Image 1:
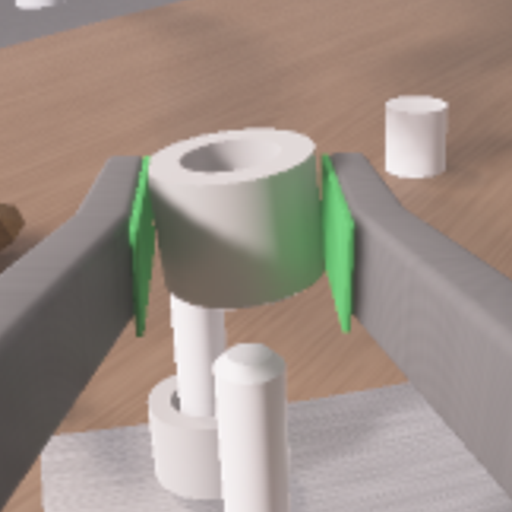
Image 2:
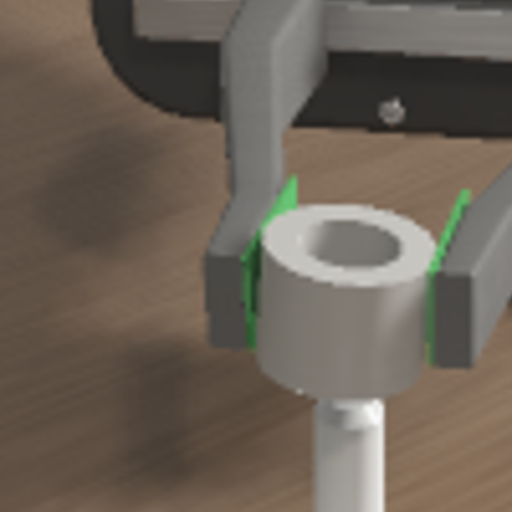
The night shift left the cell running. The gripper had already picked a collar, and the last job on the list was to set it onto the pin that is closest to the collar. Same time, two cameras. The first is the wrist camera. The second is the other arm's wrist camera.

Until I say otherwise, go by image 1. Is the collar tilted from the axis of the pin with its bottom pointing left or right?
right
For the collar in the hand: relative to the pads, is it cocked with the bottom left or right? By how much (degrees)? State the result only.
7° right
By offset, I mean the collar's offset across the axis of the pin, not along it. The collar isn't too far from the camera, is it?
Yes, it is.
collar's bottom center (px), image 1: (245, 272)
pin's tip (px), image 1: (249, 353)
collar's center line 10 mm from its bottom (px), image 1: (236, 209)
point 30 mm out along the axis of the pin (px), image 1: (239, 157)
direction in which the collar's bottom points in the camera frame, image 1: [0.11, 0.95, 0.28]
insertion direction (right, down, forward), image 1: [0.02, 0.96, 0.28]
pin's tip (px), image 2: (349, 399)
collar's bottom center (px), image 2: (339, 358)
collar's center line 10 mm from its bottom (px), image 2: (345, 296)
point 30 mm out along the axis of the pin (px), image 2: (351, 212)
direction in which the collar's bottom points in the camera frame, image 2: [-0.10, 0.80, 0.59]
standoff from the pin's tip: 10 mm
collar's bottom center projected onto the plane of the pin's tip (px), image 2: (338, 420)
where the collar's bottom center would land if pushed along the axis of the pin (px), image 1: (248, 332)
